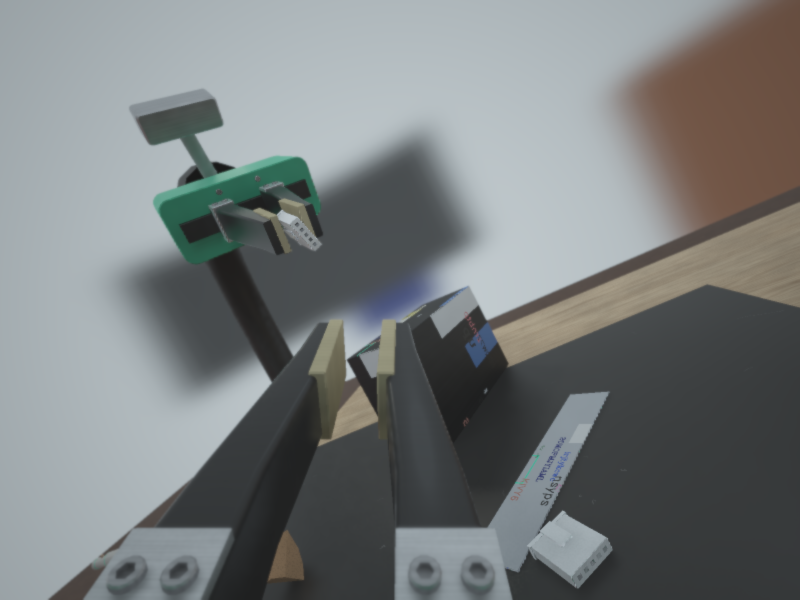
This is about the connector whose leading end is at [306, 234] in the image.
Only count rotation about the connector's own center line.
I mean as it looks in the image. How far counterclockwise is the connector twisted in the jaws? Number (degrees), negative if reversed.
+22
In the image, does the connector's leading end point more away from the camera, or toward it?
toward
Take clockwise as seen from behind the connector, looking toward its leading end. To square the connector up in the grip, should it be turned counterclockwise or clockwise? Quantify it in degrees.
counterclockwise, 22°
